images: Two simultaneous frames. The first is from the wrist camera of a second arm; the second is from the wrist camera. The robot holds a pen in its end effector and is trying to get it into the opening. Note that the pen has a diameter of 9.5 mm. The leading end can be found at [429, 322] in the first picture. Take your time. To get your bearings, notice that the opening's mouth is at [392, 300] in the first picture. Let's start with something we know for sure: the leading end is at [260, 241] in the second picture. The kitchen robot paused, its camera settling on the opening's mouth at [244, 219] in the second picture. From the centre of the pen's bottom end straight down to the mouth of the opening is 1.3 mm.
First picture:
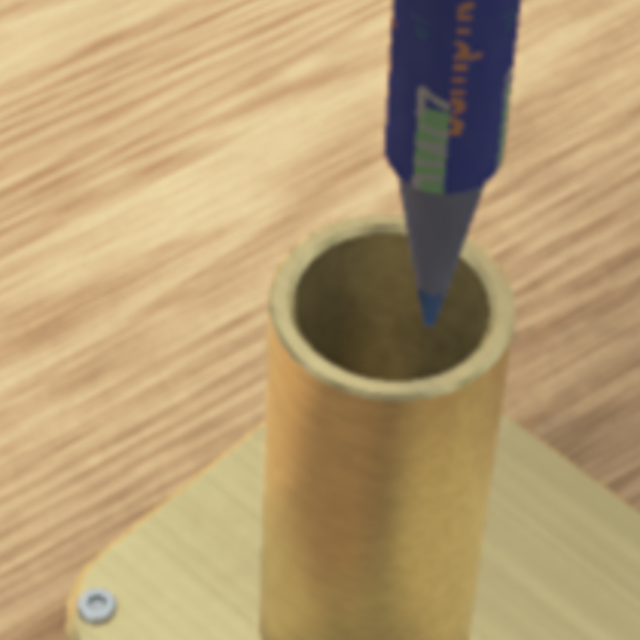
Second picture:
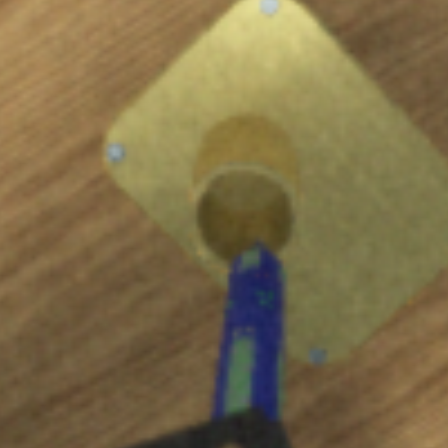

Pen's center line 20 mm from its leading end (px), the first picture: [442, 162]
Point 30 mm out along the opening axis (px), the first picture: [414, 44]
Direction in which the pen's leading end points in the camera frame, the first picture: [-0.01, 0.66, 0.75]
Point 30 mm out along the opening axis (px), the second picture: [242, 261]
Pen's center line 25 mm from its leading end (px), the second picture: [257, 282]
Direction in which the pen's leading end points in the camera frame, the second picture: [-0.06, -0.39, 0.92]
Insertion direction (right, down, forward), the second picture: [-0.08, -0.36, 0.93]
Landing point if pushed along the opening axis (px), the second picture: [260, 239]
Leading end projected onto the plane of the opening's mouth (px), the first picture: [428, 332]
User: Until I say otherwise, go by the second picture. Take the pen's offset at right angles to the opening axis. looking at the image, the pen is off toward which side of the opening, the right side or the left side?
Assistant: the right side
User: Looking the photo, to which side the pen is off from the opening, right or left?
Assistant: Right
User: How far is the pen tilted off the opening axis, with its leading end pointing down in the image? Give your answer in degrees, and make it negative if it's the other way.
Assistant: -2
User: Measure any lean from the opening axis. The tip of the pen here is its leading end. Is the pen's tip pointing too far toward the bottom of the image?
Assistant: No
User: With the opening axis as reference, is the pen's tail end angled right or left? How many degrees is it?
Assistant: 1° left
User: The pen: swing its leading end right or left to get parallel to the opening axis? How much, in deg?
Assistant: 1° left
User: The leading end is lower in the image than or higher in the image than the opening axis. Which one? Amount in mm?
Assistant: 3.7 mm lower
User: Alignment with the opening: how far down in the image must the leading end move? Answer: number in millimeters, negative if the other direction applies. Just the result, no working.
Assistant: -3.7
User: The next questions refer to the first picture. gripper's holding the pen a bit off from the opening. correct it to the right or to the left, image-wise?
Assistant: to the left
